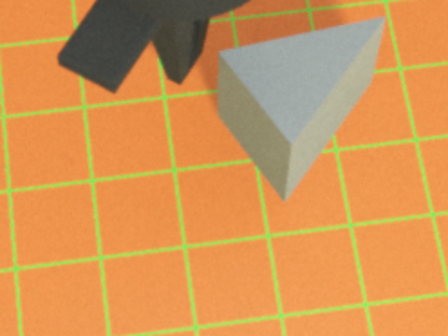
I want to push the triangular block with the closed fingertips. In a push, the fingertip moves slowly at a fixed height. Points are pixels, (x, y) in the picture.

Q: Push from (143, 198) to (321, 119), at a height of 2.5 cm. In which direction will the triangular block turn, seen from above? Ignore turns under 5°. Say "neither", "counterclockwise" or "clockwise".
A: counterclockwise
